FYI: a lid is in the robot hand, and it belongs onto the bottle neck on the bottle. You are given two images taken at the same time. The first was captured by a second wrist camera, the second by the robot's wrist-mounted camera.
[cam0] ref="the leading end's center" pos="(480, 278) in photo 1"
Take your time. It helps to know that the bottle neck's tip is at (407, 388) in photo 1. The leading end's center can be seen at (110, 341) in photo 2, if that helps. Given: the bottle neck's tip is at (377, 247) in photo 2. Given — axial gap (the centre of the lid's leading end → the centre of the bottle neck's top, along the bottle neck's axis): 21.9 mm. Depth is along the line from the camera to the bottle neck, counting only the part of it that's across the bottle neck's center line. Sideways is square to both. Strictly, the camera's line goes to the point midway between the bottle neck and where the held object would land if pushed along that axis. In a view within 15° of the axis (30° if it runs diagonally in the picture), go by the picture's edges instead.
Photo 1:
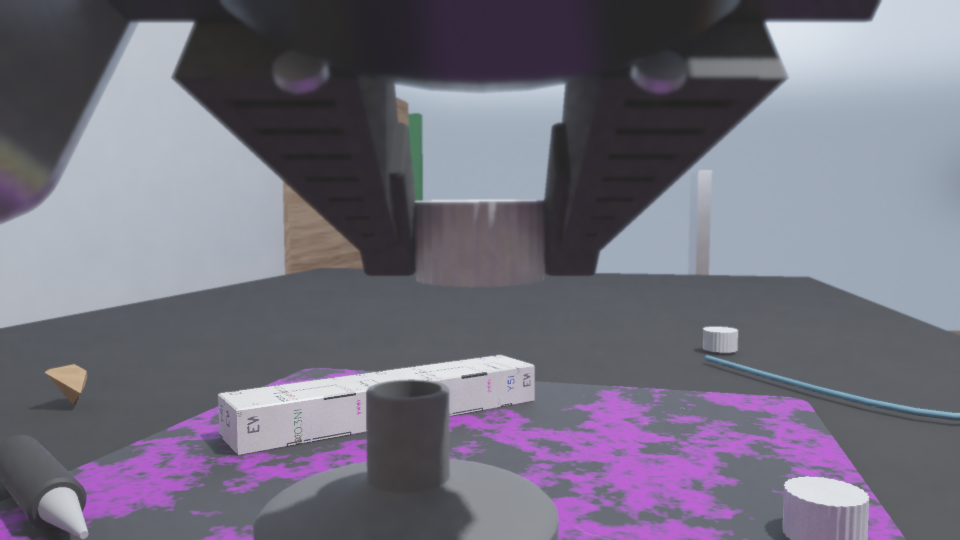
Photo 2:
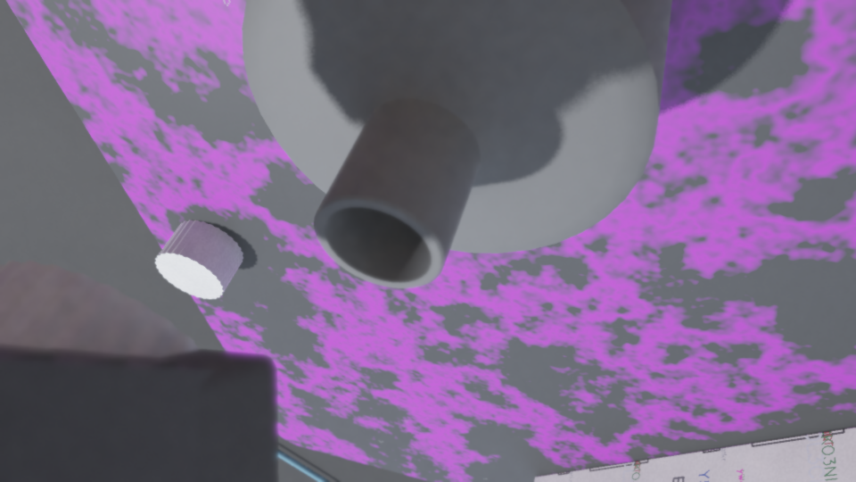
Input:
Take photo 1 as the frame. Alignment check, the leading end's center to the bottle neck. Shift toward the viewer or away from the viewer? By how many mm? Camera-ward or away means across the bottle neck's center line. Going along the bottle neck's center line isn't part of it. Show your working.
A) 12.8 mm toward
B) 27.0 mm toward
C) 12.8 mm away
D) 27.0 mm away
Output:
Photo 1: leading end at (480, 278), bottle neck at (407, 388)
Photo 2: leading end at (110, 341), bottle neck at (377, 247)
Let g be the gap along the axis, d the offset away from photo 1's camera, and s the offset to the right in photo 1
s ≈ 13.0 mm
In photo 1 it looks 17.9 mm out along the axis: 0.97 g + 0.24 d - 0.01 s = 17.9
In photo 2 it looks -18.2 mm across the axis (right is positive): 0.66 d - 0.75 s = -18.2
Solving: g = 21.8 mm, d = -12.8 mm
Answer: C
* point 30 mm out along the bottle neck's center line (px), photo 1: (406, 228)
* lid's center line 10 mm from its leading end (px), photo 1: (479, 219)
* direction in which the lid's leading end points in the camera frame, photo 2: [0.29, -0.73, 0.62]
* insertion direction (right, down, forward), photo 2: [0.29, -0.74, 0.61]
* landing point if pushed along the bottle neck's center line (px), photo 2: (227, 173)
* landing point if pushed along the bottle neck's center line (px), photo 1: (480, 406)
